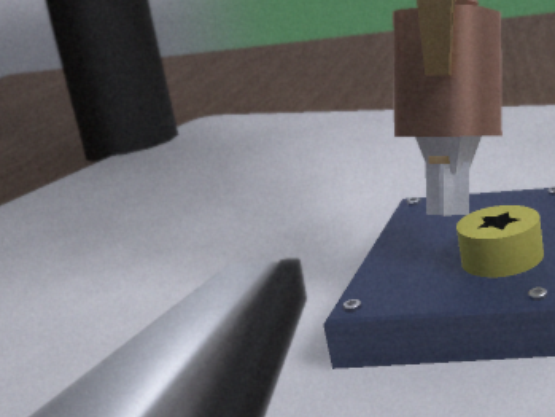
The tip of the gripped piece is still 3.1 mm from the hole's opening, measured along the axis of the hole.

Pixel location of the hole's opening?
[498, 221]

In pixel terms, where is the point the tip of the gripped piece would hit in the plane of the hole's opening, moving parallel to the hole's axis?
[451, 225]

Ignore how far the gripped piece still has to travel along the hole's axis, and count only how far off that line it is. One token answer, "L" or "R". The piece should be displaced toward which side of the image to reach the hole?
R

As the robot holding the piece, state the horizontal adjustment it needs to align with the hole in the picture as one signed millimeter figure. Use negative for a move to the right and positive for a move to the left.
-12 mm

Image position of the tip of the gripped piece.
[449, 214]

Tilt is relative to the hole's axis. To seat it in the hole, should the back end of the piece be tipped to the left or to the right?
left

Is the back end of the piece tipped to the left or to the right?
right

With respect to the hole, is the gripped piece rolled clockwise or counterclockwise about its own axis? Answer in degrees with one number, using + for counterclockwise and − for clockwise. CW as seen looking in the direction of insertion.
-19.7

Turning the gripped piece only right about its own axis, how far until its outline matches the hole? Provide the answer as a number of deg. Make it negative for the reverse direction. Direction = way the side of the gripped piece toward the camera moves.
19.7

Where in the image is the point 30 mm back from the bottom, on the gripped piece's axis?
[448, 96]

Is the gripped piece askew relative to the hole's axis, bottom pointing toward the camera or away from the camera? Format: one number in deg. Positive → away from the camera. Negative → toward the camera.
-16.3

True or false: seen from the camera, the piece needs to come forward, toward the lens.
True

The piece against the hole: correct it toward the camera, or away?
toward the camera
